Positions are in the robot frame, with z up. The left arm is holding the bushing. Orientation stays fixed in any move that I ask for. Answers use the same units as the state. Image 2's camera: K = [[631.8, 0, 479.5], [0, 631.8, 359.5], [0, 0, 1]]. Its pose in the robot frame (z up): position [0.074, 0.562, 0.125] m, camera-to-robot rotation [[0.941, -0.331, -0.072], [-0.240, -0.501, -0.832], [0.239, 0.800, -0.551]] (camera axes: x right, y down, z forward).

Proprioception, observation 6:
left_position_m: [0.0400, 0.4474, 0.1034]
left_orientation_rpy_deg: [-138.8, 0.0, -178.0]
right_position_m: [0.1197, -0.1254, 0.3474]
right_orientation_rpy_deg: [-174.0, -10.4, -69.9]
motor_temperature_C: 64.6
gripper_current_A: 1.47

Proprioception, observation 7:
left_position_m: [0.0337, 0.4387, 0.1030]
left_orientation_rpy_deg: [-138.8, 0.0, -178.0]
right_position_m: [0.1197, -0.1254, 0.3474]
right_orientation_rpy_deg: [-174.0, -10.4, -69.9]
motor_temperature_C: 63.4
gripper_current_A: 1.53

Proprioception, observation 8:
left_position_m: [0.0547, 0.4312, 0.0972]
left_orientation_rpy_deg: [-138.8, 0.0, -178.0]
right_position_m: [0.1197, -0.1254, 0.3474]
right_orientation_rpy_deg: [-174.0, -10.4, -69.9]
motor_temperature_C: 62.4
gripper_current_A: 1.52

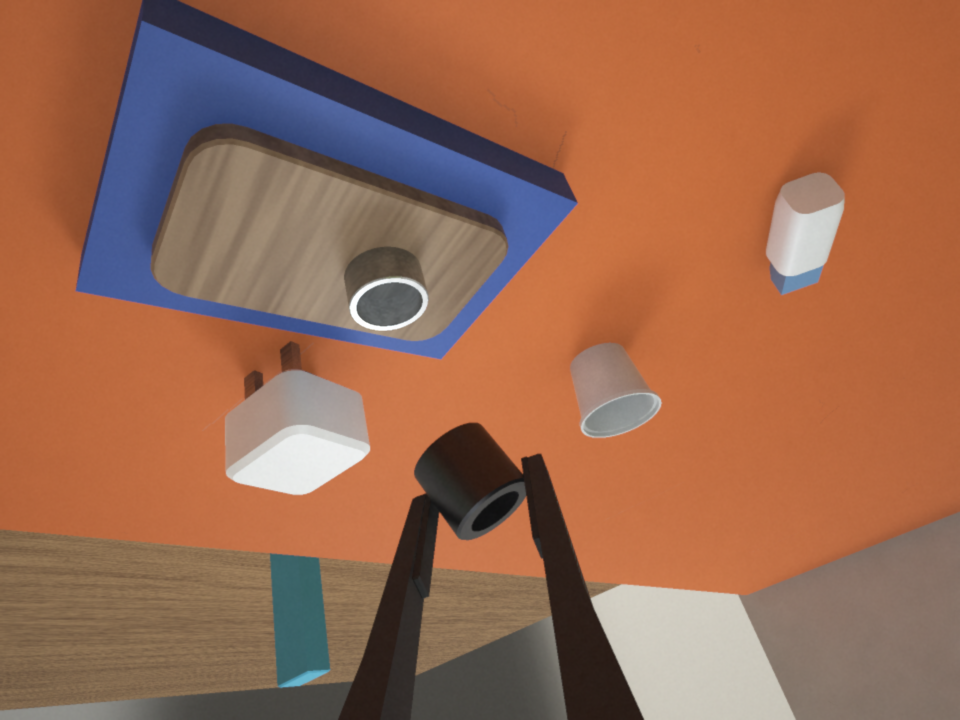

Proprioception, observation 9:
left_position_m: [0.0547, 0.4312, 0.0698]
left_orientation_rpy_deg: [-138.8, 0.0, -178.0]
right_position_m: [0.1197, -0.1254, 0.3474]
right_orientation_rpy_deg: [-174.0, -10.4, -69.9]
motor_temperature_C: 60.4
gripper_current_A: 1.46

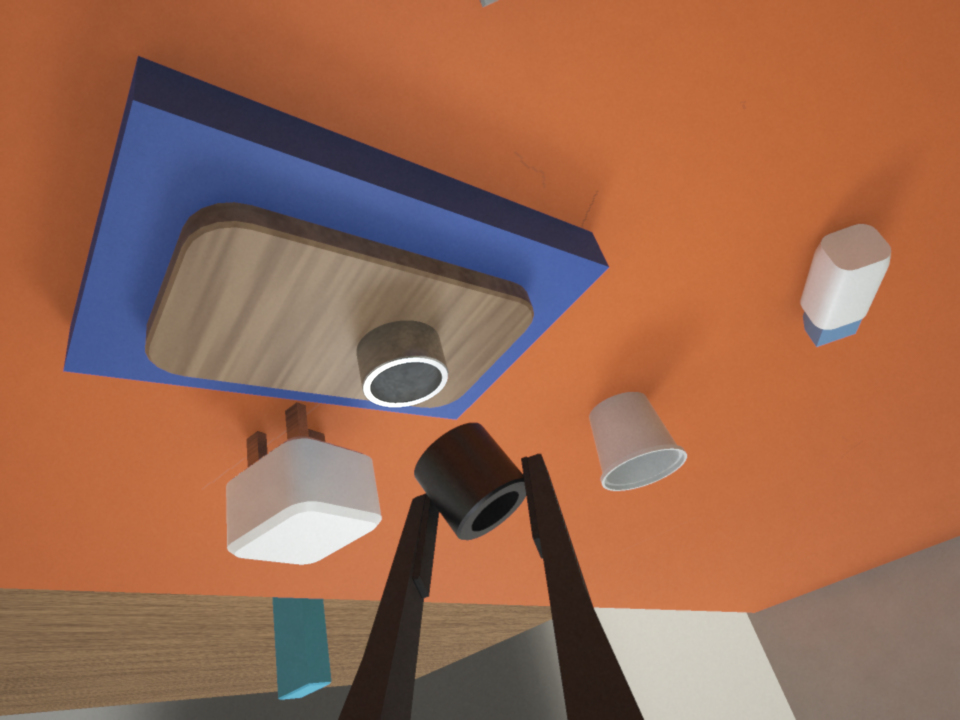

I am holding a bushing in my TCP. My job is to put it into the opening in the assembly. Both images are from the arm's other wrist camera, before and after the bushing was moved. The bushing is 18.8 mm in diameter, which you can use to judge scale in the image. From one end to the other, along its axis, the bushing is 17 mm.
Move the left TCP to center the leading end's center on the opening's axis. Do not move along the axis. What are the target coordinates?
[0.0455, 0.4194, 0.0698]
